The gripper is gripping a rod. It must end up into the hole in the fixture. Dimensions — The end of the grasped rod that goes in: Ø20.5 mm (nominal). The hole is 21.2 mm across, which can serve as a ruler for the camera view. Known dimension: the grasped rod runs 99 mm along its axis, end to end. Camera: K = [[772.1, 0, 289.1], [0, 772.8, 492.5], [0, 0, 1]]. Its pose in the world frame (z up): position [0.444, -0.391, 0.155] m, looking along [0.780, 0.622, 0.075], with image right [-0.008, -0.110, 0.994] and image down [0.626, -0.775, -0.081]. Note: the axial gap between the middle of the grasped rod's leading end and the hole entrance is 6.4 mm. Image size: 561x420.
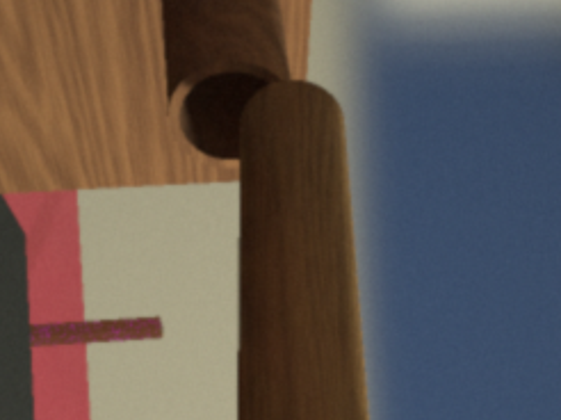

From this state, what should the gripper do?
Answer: Swing the rod's tail end 4° right and 5° farther from the camera, pivoting on its tip. Shift the rod 11.5 mm left and 1.5 mm farther from the camera. Then guide it straight in.
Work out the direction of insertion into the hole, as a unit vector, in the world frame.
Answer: [-0.27, 0.96, 0.00]
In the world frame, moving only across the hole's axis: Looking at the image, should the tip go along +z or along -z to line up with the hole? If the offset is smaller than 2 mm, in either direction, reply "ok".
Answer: -z
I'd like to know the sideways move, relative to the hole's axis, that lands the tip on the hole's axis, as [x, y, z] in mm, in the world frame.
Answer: [2.6, 0.7, -11.3]
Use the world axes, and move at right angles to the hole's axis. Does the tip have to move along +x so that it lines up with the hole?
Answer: yes
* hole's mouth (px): (232,118)
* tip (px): (292,128)
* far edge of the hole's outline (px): (239,159)
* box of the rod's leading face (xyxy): [240, 79, 344, 171]
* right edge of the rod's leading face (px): (344,124)
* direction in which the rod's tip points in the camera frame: [-0.02, -0.89, 0.46]
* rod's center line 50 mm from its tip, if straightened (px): (323,344)
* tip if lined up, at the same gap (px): (235,142)
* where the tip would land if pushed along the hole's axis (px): (288,104)
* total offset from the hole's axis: 11.6 mm
